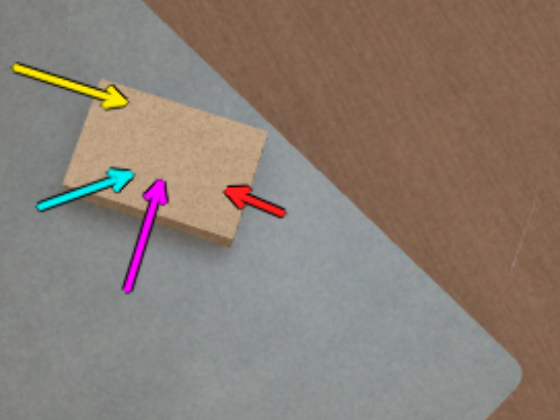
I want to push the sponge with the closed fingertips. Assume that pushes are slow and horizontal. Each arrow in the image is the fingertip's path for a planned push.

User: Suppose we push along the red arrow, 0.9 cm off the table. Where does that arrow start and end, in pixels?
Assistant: From [282, 213] to [229, 191]

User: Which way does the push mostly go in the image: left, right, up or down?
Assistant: left

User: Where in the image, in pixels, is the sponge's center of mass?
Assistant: [166, 163]

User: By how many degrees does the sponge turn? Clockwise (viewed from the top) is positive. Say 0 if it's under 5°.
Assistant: 0
